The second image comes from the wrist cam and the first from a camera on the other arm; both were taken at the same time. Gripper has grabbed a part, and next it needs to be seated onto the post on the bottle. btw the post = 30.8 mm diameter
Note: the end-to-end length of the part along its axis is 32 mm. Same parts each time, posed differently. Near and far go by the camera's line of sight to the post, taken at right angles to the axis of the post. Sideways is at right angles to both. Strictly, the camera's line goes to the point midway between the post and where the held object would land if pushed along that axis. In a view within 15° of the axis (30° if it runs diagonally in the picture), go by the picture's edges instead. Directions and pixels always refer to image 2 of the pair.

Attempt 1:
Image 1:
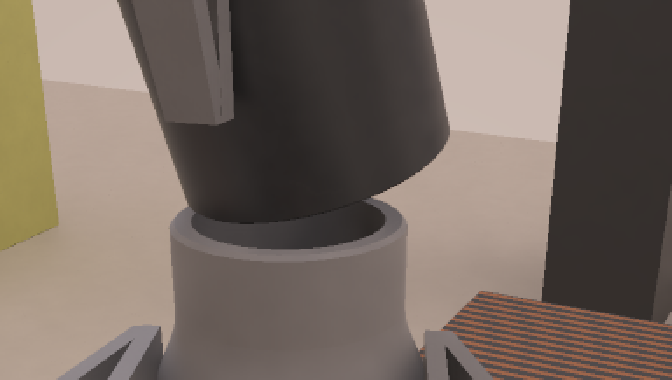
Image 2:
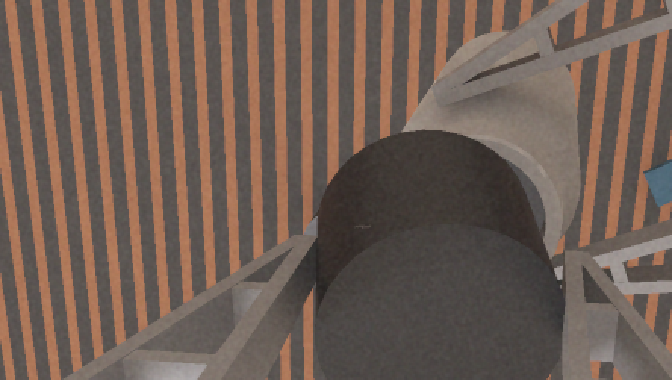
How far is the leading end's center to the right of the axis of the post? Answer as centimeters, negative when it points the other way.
-0.8
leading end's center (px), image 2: (424, 228)

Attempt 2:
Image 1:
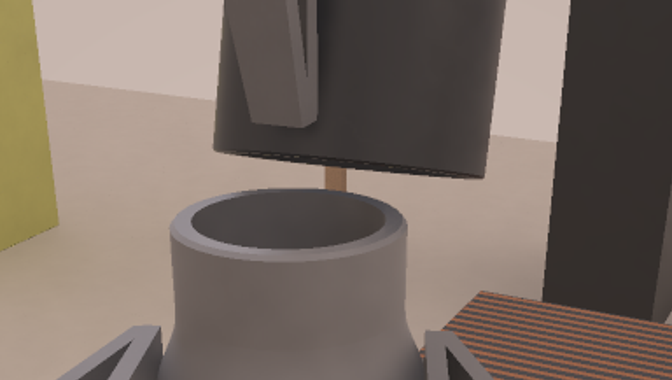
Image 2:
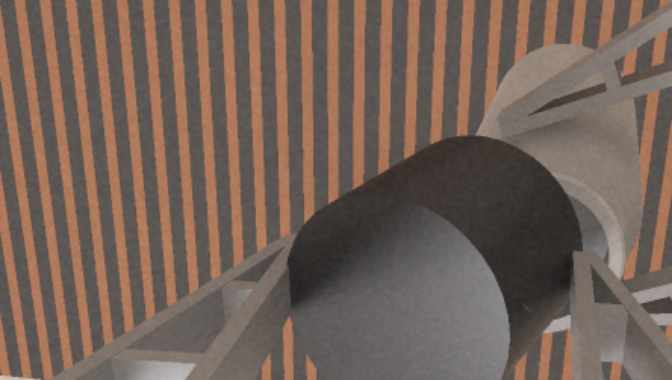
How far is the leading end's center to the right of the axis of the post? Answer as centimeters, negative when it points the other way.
-1.0
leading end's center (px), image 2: (481, 239)

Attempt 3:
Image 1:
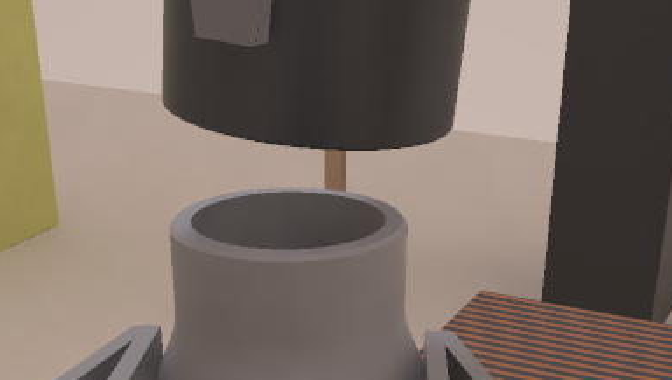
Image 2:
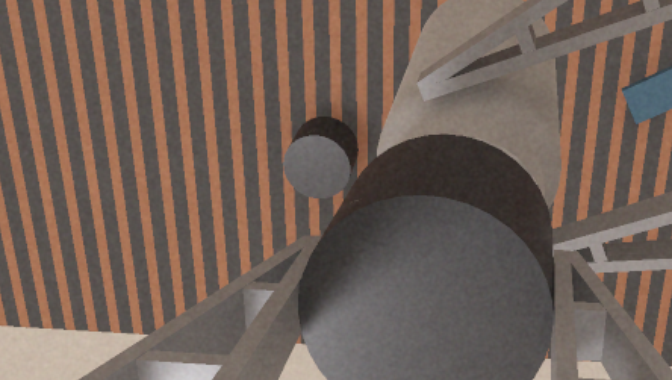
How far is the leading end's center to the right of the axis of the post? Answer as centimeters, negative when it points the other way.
-0.2
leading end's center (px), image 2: (446, 237)

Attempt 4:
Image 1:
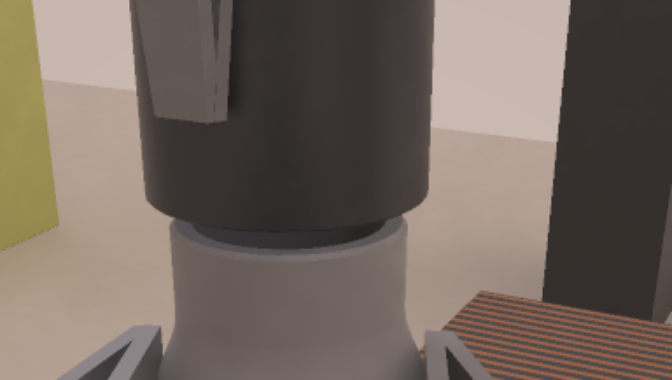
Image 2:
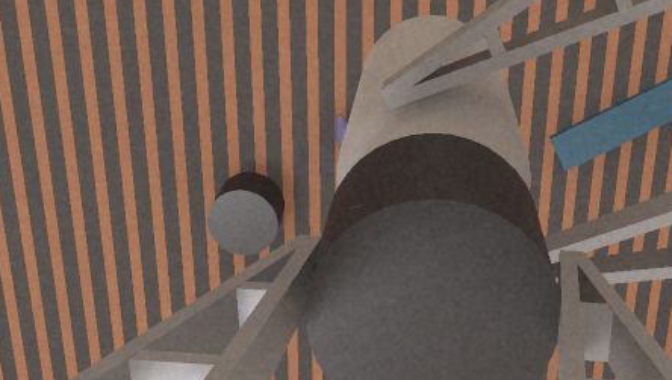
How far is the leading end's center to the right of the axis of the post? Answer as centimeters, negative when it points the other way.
0.0
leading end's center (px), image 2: (433, 235)

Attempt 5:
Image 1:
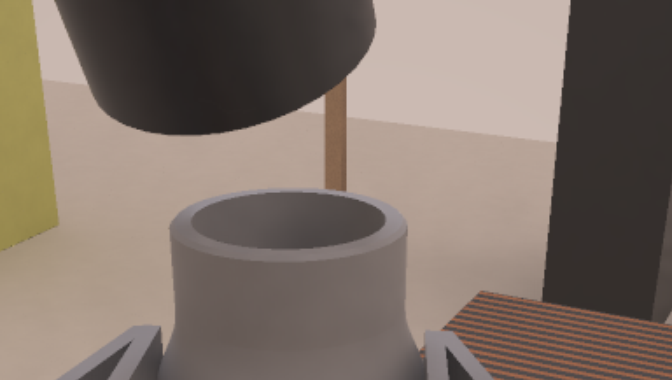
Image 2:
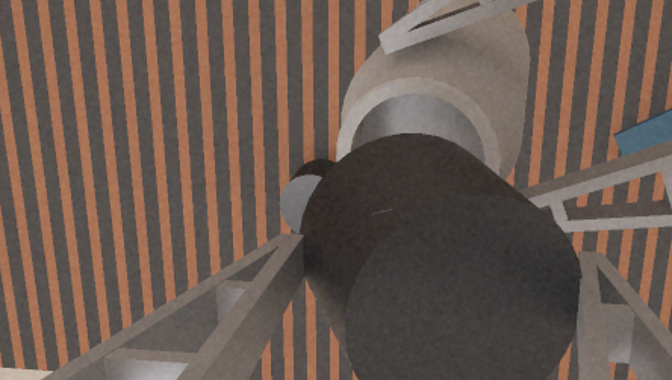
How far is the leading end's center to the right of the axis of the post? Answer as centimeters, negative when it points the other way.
0.3
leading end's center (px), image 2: (404, 236)

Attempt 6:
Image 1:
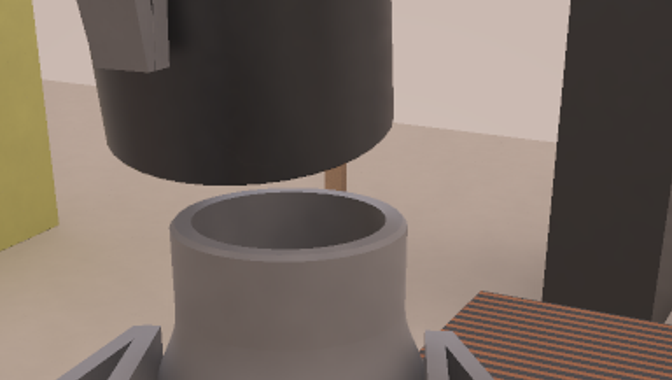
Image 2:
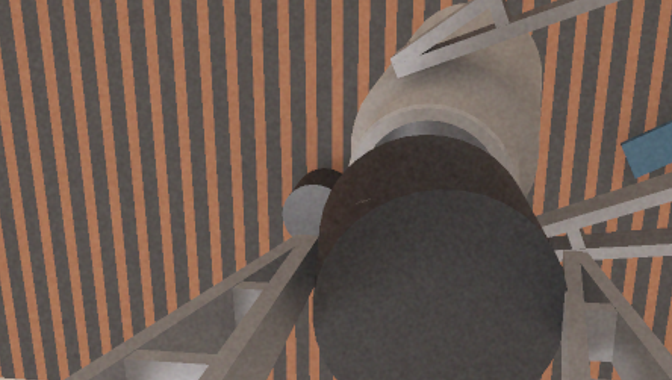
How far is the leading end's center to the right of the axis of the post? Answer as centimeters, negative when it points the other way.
0.2
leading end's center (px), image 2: (426, 238)
